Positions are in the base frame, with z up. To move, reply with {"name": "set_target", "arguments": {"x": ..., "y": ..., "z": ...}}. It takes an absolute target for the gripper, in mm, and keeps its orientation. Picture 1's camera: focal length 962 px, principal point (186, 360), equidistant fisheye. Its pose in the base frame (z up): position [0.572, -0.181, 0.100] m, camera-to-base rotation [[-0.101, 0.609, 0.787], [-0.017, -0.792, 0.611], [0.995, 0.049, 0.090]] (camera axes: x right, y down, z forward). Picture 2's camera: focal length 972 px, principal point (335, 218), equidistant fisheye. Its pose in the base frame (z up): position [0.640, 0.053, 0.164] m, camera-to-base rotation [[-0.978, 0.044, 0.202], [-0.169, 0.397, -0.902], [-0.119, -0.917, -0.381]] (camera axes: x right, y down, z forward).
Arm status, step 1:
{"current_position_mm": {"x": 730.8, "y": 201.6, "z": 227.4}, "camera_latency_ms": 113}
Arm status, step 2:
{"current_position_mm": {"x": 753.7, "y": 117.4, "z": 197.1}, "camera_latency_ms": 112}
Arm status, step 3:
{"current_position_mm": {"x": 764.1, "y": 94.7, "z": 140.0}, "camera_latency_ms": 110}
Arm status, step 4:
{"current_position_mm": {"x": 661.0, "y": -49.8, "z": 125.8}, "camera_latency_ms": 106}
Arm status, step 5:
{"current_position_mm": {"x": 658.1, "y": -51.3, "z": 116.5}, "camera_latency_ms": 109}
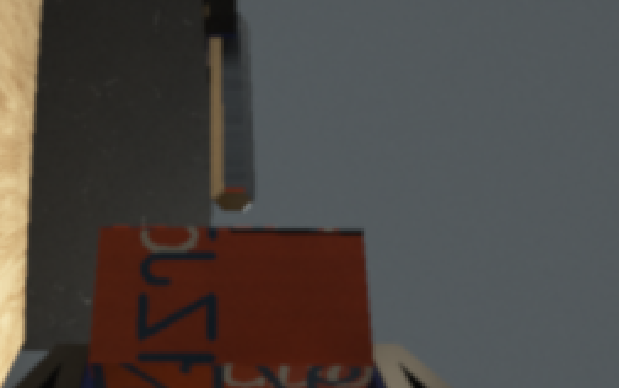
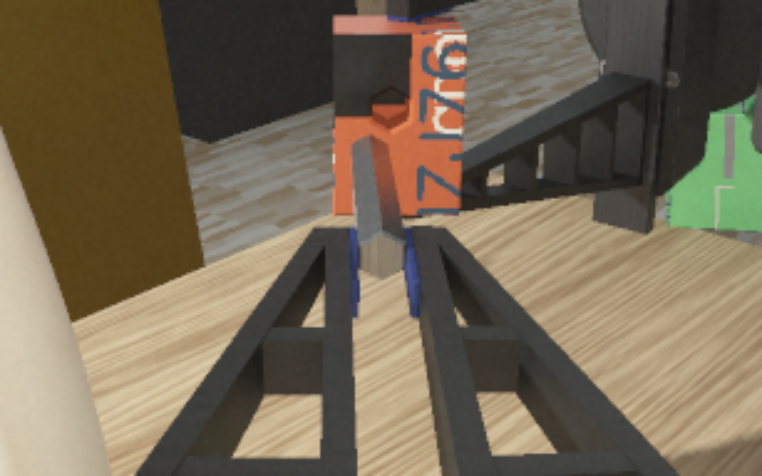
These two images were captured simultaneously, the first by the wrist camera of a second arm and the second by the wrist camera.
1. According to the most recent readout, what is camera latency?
109 ms
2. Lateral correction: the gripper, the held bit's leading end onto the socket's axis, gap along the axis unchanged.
{"name": "set_target", "arguments": {"x": 653.9, "y": -52.1, "z": 118.3}}
